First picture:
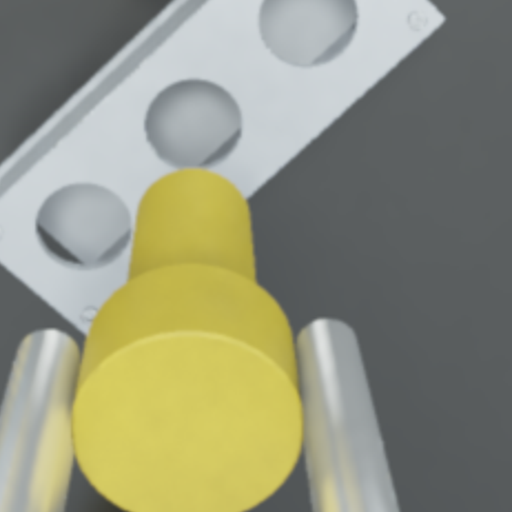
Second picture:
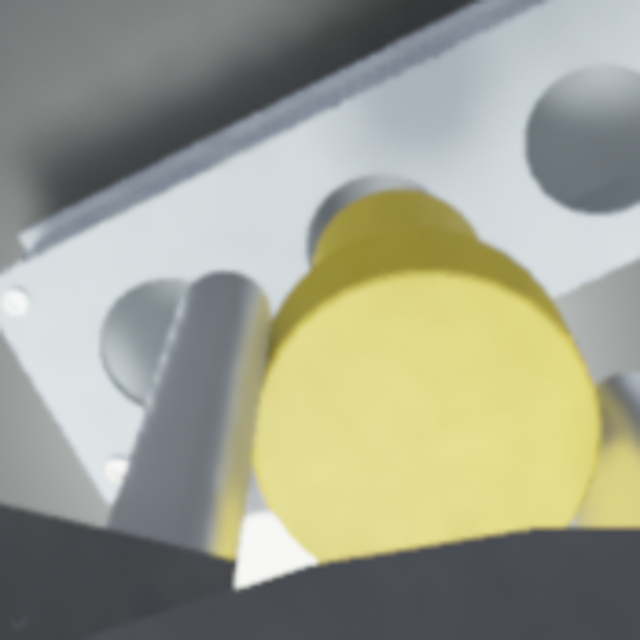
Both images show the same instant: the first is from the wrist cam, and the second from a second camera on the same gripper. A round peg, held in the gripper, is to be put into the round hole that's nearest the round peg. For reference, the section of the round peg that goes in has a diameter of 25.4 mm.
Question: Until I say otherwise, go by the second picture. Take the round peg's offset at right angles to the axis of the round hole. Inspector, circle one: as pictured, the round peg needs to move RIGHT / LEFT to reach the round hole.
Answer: Left
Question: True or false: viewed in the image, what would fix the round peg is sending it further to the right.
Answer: False
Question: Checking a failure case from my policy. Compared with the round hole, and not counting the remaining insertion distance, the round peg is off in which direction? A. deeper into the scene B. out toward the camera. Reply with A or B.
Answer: B
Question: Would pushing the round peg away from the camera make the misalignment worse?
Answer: No
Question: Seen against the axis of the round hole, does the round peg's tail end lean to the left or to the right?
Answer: Right
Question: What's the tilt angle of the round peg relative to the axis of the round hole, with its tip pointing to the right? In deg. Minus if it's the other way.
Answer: -2
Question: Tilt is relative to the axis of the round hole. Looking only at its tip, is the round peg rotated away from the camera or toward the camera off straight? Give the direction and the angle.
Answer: Away from the camera, 2°
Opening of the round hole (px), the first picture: (193, 125)
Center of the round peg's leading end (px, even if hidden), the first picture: (192, 216)
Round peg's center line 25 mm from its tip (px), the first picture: (191, 279)
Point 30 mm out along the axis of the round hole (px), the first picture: (196, 173)
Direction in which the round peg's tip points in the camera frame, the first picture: [-0.03, -0.30, 0.95]
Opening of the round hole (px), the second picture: (380, 247)
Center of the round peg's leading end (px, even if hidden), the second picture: (399, 271)
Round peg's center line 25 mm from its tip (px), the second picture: (407, 321)
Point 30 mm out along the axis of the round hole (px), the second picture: (378, 302)
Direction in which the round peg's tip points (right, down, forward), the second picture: [0.00, -0.28, 0.96]
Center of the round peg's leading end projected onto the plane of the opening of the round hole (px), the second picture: (399, 208)
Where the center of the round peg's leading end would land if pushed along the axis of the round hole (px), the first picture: (189, 152)
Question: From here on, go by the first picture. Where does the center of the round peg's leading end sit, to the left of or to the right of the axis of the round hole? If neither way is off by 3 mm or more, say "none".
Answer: none
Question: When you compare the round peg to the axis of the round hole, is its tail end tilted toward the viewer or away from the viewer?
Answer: Away
